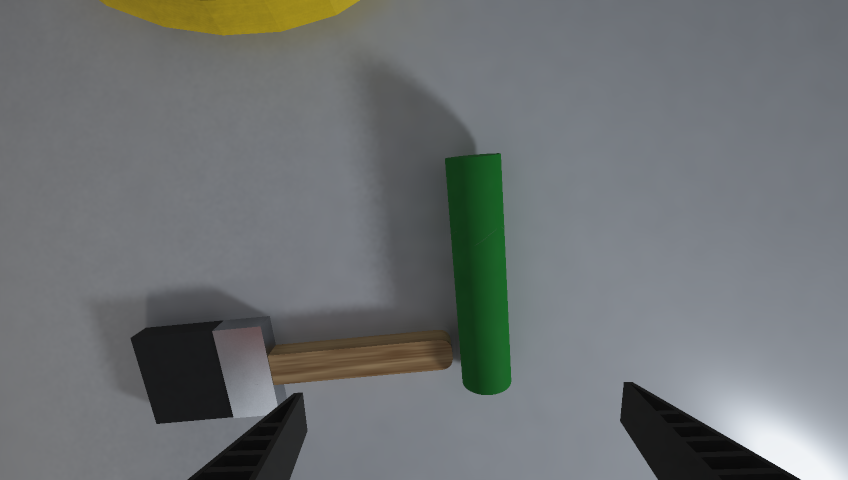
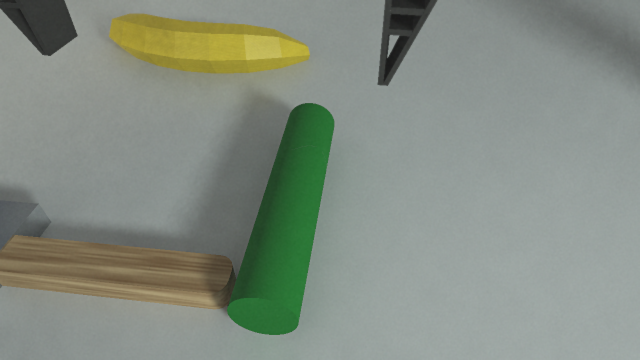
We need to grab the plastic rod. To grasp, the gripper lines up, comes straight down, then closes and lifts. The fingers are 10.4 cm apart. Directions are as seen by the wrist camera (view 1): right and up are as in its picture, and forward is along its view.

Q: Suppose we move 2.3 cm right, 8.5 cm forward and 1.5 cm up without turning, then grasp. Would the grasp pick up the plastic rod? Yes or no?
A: Yes

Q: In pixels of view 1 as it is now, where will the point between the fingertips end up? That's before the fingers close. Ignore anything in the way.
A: [490, 312]

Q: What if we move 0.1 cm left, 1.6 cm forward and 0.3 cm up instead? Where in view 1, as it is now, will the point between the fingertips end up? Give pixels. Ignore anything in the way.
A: [456, 381]

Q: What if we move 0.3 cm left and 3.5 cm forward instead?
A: [448, 370]
